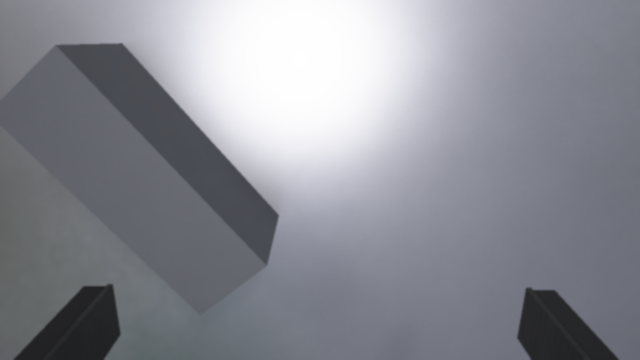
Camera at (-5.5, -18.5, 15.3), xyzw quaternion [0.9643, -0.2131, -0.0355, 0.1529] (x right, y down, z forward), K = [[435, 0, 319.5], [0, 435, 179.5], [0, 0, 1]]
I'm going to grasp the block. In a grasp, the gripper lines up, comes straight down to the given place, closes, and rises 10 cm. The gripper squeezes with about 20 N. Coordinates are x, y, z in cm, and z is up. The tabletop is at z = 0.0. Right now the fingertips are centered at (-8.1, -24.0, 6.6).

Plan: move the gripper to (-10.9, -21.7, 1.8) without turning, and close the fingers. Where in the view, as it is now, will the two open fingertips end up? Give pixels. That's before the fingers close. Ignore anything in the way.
(72, 200) and (354, 202)

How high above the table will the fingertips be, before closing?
1.8 cm

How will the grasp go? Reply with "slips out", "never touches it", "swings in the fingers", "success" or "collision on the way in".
success

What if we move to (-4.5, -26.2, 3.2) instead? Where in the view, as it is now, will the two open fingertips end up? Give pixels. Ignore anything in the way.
(304, 257) and (606, 259)

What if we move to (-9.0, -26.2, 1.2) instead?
(195, 279) and (450, 281)
